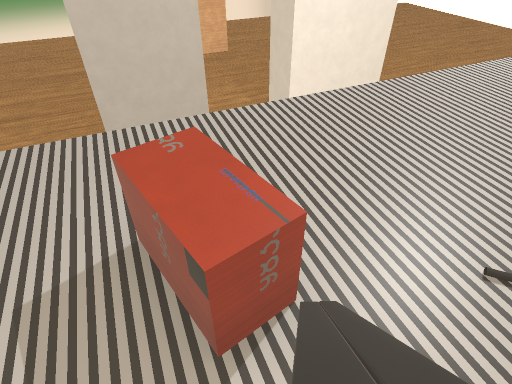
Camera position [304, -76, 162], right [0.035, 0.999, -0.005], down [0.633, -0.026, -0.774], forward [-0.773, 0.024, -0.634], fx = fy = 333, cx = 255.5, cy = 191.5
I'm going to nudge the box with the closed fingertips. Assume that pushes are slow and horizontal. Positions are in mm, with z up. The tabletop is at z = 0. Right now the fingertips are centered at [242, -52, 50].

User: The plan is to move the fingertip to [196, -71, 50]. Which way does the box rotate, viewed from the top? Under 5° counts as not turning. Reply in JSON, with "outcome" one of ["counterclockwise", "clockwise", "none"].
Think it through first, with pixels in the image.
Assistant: The push goes from [317, 320] to [260, 230].
In the image, it goes mostly up.
The center of mass is at [205, 228]. Projected to the push's height, it's at [201, 205].
The push's line passes right of the center of mass.
Pushing up, right of the center of mass, turns it counterclockwise.
Answer: {"outcome": "counterclockwise"}

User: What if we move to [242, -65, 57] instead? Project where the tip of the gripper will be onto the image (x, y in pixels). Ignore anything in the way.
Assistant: [282, 310]

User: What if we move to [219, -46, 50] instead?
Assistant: [323, 268]

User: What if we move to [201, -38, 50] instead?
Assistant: [332, 237]

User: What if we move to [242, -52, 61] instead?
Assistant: [321, 303]

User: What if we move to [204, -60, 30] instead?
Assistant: [283, 270]

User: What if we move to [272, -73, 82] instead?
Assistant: [266, 373]

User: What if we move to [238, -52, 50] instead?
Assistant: [315, 311]
